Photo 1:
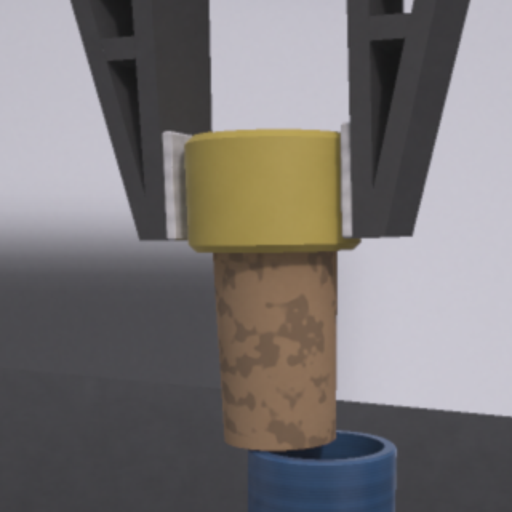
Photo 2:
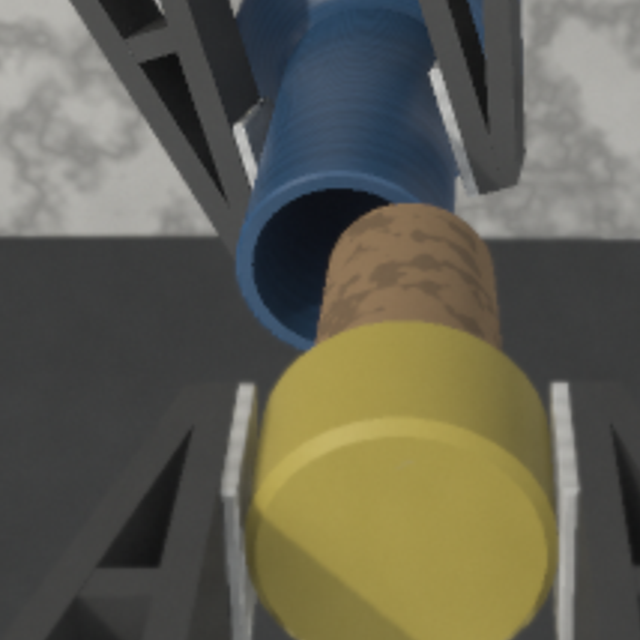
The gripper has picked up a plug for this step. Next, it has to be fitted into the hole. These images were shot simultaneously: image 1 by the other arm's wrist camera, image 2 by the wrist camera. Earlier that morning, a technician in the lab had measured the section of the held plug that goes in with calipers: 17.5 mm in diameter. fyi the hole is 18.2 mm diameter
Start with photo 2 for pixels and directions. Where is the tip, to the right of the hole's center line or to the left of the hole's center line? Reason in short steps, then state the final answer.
Tip at x=410, y=276, hole at x=343, y=269
Gap along the axis ≈ 0.4 mm
Pushed straight in, it lands at x=411, y=274
Its miss has a component of 68.1 px to the right
Scale that way ≈ 10.11 px/mm
Offset = 68.1 / 10.11 = 6.7 mm
Final answer: Right
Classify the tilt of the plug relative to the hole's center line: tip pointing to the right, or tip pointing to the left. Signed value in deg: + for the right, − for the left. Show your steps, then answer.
Tip at x=410, y=276
30 mm back along its center line: x=404, y=457
If it were straight, that would be at x=394, y=459
The difference has a component of 9.9 px to the right
At about 11.97 px/mm, that's 9.9 / 11.97 = 0.8 mm
Its rear end leans asin(0.8 / 30) = 2° that way, so its tip points to the left
Final answer: -2
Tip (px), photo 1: x=280, y=437
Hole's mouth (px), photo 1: x=322, y=444
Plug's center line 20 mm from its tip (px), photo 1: x=276, y=301
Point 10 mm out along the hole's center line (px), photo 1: x=323, y=376
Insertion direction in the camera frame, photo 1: [-0.01, 0.98, 0.18]
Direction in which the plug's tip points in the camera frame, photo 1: [0.01, 0.98, 0.17]
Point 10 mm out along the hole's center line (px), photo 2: x=334, y=323
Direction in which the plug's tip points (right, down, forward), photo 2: [0.02, -0.40, 0.92]
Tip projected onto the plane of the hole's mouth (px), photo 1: x=280, y=440
